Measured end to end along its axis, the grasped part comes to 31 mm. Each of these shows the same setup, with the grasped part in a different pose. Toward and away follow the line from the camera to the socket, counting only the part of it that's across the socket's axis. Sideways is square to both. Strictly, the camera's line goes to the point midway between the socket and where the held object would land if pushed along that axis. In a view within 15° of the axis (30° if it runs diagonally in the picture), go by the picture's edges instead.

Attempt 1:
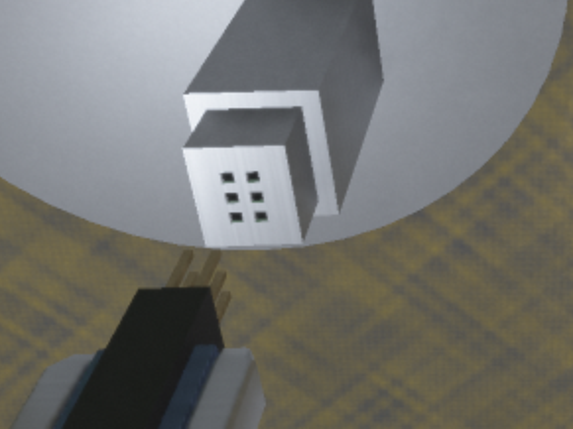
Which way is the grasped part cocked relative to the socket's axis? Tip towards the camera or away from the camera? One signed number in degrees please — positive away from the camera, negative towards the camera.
0
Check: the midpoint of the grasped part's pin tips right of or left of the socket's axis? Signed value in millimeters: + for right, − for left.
0
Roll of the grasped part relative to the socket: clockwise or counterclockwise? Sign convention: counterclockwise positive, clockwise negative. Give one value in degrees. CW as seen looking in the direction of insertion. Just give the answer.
0
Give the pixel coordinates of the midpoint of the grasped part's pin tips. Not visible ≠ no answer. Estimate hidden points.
(208, 274)

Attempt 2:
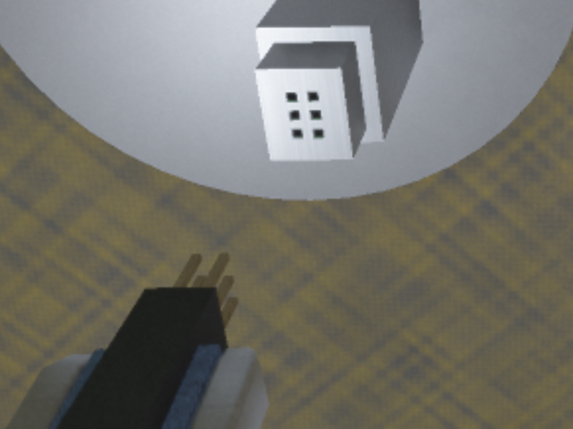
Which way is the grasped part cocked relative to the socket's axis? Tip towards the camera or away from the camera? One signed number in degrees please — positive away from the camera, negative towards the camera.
0
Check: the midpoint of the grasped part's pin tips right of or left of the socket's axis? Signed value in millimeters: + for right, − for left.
0
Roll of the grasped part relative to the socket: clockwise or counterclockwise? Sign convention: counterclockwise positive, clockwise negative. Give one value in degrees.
0
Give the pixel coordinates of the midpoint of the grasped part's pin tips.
(215, 278)

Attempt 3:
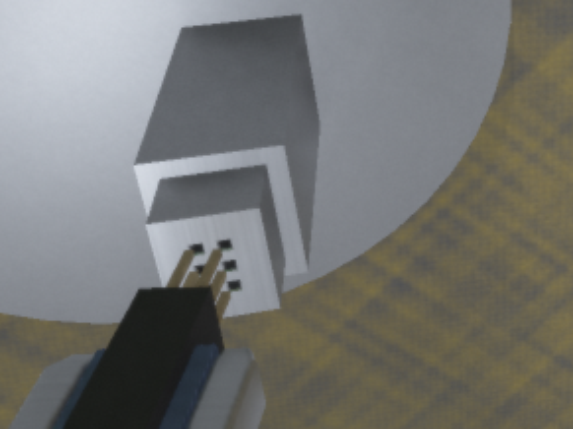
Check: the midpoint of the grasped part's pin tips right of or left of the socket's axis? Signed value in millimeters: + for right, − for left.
-1
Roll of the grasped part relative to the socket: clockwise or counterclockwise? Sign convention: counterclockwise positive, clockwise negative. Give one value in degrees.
-1
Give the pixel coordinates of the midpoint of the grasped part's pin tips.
(208, 274)

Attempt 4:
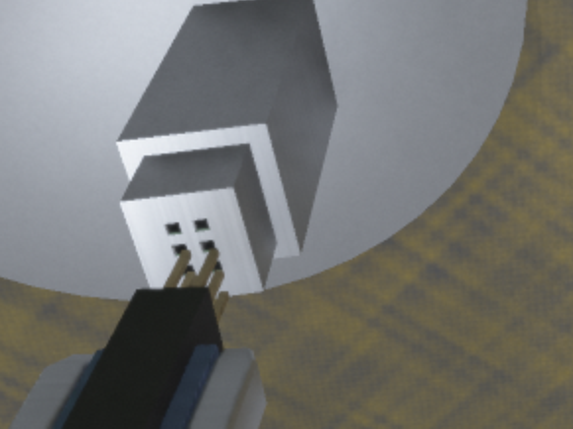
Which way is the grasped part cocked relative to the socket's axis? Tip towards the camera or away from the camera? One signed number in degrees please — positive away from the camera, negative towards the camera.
-2
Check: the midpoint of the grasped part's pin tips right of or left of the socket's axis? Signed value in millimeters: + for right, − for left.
2
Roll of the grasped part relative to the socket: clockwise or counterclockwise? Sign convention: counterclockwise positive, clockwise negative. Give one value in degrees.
-3
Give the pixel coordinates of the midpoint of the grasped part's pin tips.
(206, 274)
